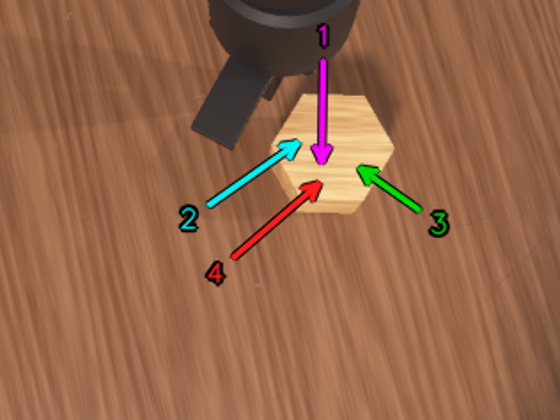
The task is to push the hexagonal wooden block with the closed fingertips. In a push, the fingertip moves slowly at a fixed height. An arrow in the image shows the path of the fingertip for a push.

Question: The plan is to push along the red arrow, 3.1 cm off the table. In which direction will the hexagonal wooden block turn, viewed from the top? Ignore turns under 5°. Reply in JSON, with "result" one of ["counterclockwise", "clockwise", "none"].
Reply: {"result": "counterclockwise"}
